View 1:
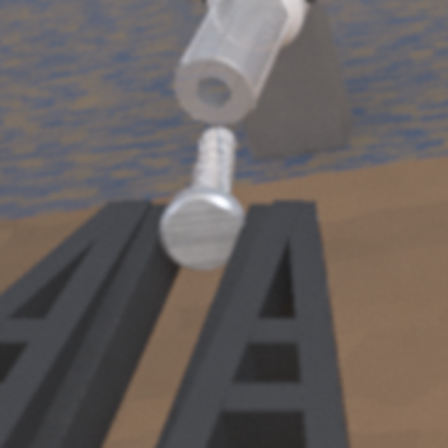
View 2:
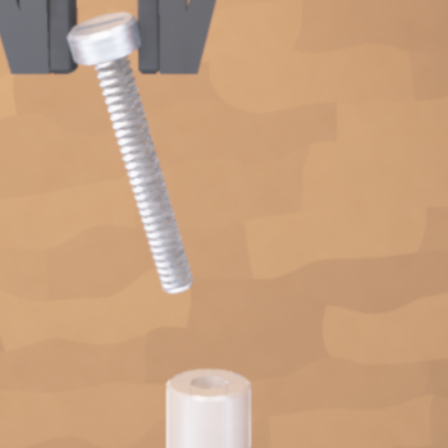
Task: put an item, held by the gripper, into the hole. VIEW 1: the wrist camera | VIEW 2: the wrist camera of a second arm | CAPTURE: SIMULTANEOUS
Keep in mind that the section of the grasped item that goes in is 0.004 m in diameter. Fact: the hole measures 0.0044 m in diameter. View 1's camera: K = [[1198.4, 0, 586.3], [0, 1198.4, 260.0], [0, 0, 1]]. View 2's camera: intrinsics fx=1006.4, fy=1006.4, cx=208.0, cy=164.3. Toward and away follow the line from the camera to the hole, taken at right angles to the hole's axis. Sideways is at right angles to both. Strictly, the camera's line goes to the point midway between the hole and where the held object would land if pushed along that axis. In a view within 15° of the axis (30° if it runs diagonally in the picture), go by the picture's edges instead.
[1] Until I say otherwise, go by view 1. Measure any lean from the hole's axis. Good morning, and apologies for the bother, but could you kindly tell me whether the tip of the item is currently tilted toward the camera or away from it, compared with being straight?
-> Away

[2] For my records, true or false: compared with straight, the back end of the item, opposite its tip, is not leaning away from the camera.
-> True

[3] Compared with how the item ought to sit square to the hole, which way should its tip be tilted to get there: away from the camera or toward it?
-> Toward it

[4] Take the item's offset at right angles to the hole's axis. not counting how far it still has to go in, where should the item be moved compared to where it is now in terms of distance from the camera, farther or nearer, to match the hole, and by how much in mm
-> farther, 2 mm

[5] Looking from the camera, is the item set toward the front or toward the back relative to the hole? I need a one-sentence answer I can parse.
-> It is set toward the front.

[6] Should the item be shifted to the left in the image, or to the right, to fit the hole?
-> It should be shifted to the left.

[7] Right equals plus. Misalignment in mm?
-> 3 mm

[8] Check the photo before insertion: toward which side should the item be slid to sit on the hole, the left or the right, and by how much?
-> The left, 3 mm

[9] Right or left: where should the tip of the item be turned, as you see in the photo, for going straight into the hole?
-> right
